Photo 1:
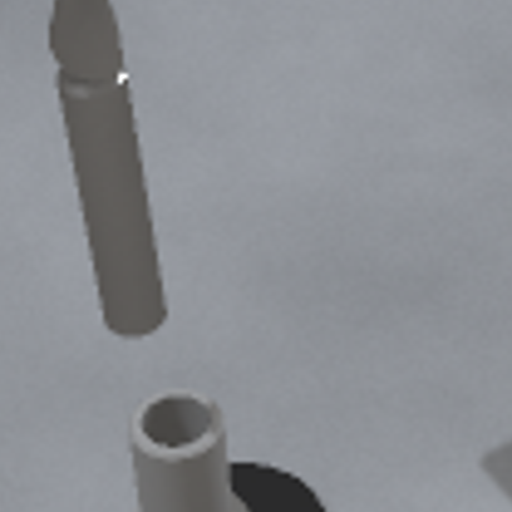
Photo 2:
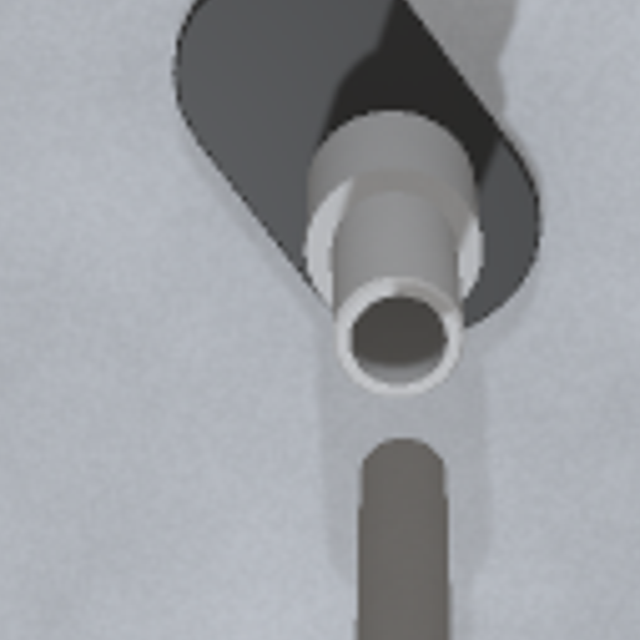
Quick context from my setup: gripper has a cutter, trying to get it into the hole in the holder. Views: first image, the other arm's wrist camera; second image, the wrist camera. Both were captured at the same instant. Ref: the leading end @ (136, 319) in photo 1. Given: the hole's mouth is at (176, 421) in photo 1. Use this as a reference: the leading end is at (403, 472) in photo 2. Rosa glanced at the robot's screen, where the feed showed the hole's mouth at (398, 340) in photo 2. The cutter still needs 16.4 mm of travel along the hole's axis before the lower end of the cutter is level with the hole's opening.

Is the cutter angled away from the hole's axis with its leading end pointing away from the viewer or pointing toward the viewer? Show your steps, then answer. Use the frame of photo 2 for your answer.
Leading end at (403, 472)
20 mm back along its center line: (403, 616)
If it were straight, that would be at (409, 607)
The difference has a component of 8.2 px away from the viewer
At about 13.61 px/mm, that's 8.2 / 13.61 = 0.6 mm
Its tail end leans asin(0.6 / 20) = 2° that way, so its leading end points toward the viewer
Answer: toward
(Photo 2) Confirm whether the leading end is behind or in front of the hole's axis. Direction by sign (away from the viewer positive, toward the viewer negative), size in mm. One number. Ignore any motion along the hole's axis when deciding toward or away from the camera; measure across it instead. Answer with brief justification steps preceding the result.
Photo 2: leading end at (403, 472), hole at (398, 340)
Photo 1: leading end at (136, 319), hole at (176, 421)
Let g be the gap along the axis, d the offset away from photo 2's camera, and s the offset to the right in photo 2
s ≈ -0.2 mm
In photo 2 it looks 9.3 mm out along the axis: 0.4 g + 0.92 d = 9.3
In photo 1 it looks 10.3 mm out along the axis: 0.68 g - 0.34 d - 0.64 s = 10.3
Solving: g = 16.4 mm, d = 3.0 mm
Answer: 3.0
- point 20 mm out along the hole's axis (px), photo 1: (159, 280)
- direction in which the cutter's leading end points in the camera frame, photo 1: [0.04, 0.68, 0.73]
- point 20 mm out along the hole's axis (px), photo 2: (404, 457)
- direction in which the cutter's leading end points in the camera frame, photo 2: [0.00, -0.48, 0.88]
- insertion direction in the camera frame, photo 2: [-0.02, -0.45, 0.89]
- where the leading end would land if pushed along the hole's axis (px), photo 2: (398, 376)
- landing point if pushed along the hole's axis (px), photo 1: (151, 432)
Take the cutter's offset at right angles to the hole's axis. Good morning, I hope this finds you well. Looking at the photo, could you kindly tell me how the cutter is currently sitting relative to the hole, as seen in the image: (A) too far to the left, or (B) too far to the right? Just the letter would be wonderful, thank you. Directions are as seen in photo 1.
A
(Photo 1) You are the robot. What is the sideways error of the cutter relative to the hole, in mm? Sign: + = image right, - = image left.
-2.7 mm
